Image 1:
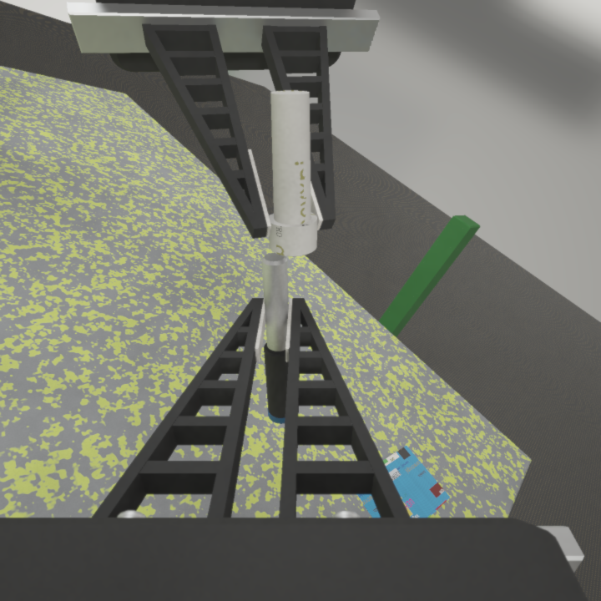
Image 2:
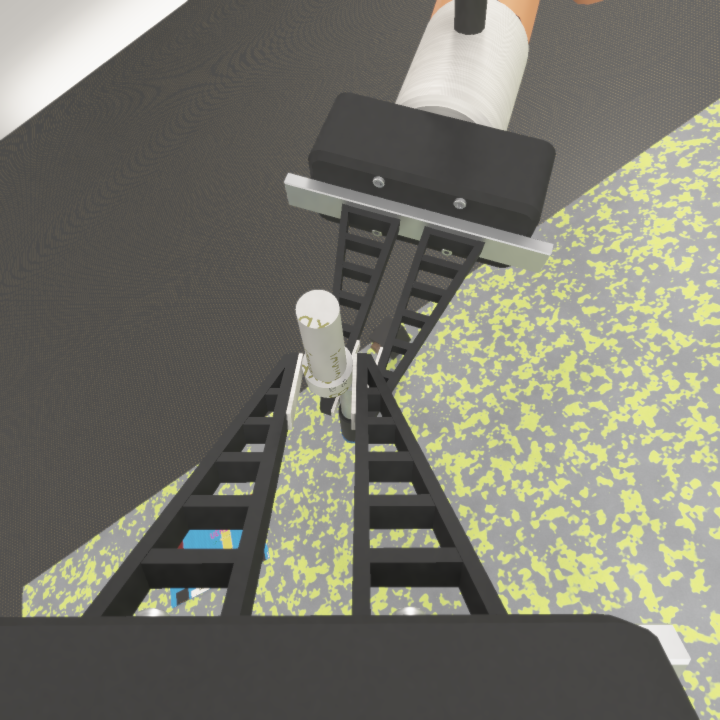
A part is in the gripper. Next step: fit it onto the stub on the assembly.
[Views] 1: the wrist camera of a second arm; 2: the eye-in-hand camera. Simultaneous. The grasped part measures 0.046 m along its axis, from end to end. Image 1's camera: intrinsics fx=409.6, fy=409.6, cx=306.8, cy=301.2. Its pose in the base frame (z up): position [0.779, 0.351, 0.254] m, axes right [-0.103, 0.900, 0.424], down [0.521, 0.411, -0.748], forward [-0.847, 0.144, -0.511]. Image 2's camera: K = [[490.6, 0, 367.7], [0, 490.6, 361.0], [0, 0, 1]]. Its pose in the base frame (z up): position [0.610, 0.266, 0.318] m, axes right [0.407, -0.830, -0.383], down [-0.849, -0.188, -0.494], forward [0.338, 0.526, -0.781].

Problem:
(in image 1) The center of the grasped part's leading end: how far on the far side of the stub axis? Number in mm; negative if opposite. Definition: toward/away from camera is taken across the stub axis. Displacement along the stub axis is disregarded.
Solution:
1.7
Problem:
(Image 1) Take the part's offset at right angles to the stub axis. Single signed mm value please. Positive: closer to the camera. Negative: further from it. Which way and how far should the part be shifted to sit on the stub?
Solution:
1.7
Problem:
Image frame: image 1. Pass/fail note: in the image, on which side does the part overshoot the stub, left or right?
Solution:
Right
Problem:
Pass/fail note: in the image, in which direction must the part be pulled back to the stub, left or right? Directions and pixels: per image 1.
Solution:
Left
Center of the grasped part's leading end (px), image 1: [293, 246]
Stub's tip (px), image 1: [274, 257]
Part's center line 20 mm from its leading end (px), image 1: [291, 186]
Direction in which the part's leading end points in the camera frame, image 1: [0.00, 0.85, 0.53]
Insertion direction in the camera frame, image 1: [0.00, 0.85, 0.53]
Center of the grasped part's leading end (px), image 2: [329, 375]
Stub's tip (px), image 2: [349, 377]
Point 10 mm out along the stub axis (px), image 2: [349, 366]
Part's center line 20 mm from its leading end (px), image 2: [325, 350]
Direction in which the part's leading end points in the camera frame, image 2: [-0.01, 0.37, 0.93]
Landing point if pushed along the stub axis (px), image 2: [330, 378]
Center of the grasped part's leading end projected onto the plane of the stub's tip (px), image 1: [293, 254]
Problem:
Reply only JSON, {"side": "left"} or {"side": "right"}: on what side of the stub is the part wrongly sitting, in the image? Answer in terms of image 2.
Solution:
{"side": "left"}
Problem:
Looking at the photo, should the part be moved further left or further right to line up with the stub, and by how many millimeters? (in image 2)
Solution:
Further right, 6.5 mm
